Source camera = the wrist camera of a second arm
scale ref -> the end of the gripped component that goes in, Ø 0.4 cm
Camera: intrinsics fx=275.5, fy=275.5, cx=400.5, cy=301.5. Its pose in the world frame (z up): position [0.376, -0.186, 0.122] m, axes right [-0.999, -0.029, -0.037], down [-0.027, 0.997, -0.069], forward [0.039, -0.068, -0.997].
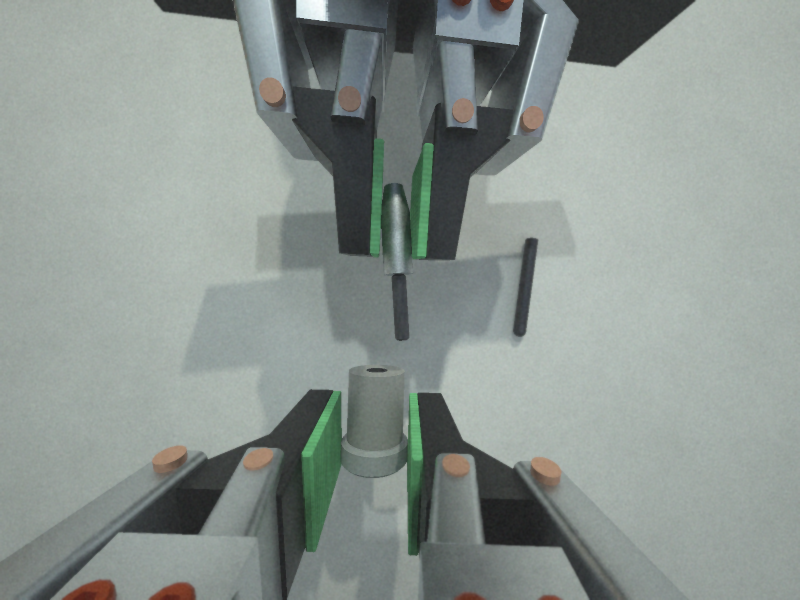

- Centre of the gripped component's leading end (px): (402, 339)
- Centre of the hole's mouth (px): (377, 370)
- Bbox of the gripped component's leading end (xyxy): [397, 339, 407, 340]
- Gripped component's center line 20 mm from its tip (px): (398, 267)
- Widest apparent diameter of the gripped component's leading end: 10 px
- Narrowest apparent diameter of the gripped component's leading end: 1 px
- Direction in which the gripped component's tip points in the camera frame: [0.06, 1.00, 0.01]
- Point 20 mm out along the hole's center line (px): (379, 301)
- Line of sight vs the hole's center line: 77.6 degrees

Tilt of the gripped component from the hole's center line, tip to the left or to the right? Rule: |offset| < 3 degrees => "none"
Right

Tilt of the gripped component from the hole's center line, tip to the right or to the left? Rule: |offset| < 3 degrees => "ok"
Right

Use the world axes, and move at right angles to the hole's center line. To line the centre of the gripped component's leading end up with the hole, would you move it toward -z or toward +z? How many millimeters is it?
-z, 4.4 mm

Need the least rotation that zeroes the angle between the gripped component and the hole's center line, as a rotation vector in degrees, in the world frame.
[2, 0, -5]

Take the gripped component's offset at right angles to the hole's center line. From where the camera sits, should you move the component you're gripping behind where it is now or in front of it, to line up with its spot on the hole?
Behind

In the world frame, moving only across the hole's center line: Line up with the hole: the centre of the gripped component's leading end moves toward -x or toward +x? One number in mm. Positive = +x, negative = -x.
7.2

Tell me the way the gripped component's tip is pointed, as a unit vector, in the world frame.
[-0.08, 0.99, -0.08]
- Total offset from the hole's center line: 8.5 mm
